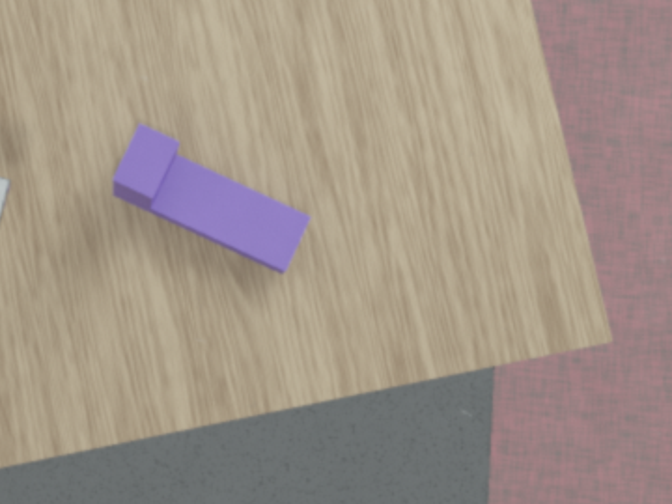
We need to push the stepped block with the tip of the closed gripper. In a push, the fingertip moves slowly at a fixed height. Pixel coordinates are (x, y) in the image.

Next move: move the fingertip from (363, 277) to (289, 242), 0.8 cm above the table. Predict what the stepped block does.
It slides along with almost no turn.
